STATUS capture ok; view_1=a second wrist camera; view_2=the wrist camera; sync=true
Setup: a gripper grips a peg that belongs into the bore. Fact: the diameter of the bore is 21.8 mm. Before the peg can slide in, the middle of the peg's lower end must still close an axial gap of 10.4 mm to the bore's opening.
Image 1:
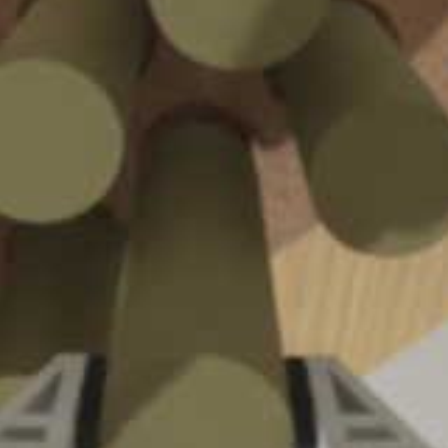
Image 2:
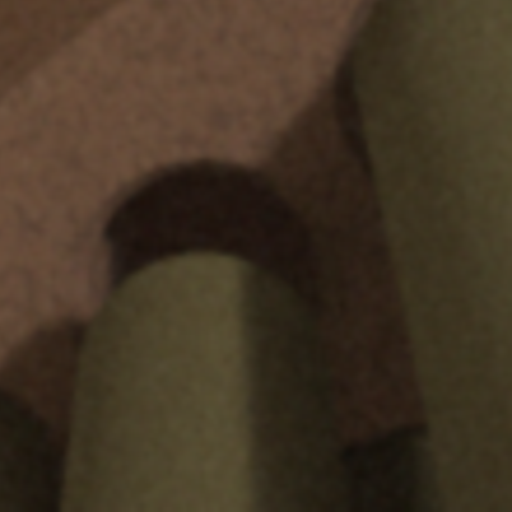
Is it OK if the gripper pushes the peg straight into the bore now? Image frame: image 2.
Yes. It's lined up and straight, so guide it straight in.
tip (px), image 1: [197, 180]
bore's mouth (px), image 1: [196, 160]
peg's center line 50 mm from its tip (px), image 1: [196, 315]
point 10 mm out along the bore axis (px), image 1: [196, 179]
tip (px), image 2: [204, 379]
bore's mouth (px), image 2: [205, 298]
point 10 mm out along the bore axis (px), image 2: [206, 375]
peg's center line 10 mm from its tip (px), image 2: [204, 471]
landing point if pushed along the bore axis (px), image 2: [203, 298]
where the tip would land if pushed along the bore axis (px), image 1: [197, 160]

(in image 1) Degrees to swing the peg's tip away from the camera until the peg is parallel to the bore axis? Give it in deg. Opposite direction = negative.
0
